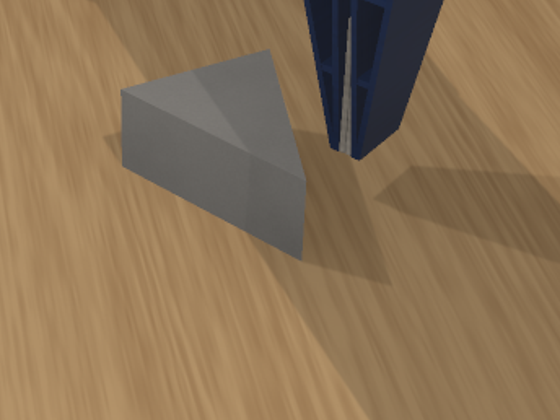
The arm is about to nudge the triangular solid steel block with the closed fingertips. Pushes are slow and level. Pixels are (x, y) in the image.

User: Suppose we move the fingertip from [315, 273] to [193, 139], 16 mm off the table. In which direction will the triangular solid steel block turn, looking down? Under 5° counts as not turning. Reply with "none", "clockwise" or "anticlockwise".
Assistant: none
